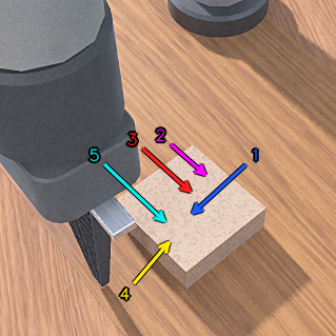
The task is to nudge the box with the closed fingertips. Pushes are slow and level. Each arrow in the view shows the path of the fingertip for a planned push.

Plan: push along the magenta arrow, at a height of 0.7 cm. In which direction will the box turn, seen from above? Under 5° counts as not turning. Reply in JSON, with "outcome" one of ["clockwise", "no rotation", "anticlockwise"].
{"outcome": "clockwise"}
